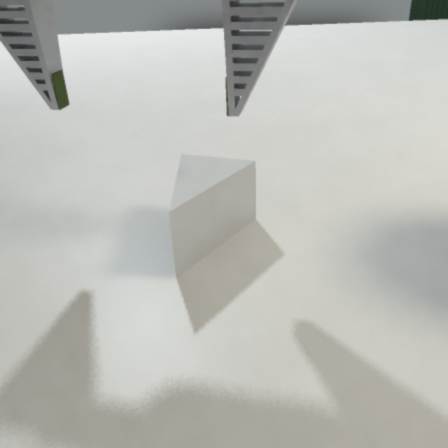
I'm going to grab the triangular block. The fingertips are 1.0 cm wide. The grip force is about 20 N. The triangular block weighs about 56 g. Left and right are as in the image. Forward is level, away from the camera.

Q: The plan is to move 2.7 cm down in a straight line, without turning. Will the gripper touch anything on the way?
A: No
